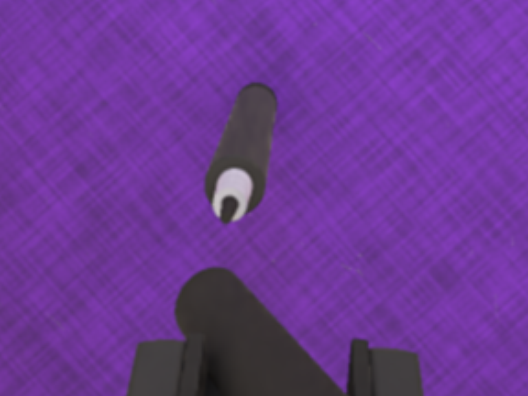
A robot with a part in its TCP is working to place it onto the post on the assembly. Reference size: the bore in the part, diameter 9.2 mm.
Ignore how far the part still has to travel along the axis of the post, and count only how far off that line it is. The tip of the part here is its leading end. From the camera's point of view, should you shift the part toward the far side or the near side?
The near side
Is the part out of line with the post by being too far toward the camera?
No
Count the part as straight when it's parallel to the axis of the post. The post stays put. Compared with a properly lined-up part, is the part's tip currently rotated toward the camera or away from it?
The tip is rotated 8° away from the camera.
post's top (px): [226, 218]
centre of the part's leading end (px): [209, 303]
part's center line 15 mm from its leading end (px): [240, 343]
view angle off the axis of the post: 21°
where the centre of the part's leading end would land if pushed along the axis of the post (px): [226, 237]
